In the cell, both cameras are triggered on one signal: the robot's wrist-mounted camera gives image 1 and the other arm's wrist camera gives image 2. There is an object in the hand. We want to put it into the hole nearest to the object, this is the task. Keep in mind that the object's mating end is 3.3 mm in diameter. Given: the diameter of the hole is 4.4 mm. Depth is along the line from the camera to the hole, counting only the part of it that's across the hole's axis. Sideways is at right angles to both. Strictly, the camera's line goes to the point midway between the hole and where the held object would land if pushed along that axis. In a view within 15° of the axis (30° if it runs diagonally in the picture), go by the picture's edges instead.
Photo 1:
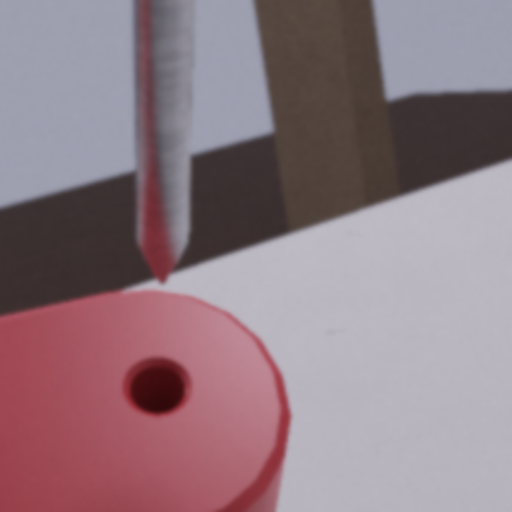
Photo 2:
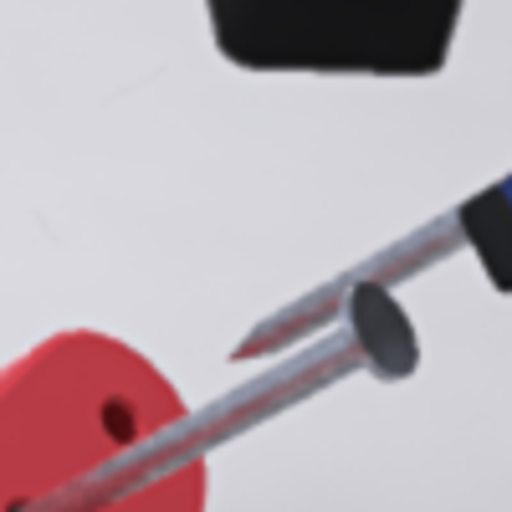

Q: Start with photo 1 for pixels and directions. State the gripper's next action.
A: It's lined up and straight, so slide it straight in.
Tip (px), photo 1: [162, 282]
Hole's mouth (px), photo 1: [157, 386]
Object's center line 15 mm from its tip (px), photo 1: [162, 131]
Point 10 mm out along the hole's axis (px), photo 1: [156, 312]
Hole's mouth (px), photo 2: [123, 421]
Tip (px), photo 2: [228, 360]
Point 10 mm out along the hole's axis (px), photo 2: [198, 377]
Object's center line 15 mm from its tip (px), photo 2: [357, 286]
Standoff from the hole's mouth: 13.6 mm
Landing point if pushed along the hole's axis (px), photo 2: [125, 420]
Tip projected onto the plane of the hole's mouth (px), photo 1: [162, 386]
